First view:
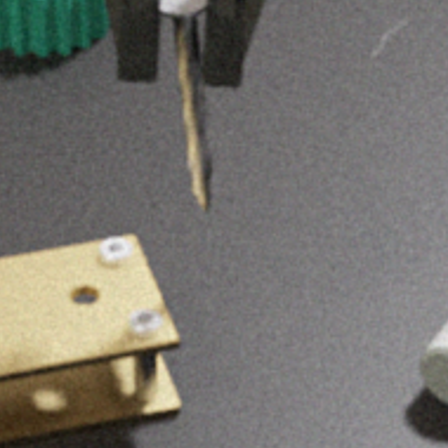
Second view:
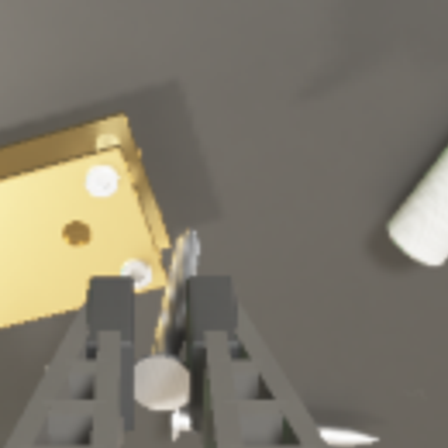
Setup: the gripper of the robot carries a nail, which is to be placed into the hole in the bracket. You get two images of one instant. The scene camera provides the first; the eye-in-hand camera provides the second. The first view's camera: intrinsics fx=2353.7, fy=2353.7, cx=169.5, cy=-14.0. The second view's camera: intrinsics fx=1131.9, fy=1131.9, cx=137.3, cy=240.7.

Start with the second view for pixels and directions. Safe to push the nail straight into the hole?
Not yet. Swing the nail's tail end 5° right, pivoting on its tip. Move the nail 22.7 mm left and 11.6 mm farther from the camera. Then slide it straight in.
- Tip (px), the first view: [205, 211]
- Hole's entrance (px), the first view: [84, 295]
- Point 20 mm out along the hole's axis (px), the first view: [82, 215]
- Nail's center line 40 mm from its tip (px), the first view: [187, 44]
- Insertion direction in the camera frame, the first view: [0.00, 0.84, 0.54]
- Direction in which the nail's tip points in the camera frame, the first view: [0.09, 0.84, 0.53]
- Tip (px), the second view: [191, 229]
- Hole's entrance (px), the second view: [77, 234]
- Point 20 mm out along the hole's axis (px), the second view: [67, 284]
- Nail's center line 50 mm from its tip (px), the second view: [160, 383]
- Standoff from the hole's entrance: 14.3 mm
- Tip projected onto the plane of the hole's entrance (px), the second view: [191, 196]
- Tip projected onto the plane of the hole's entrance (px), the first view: [205, 267]
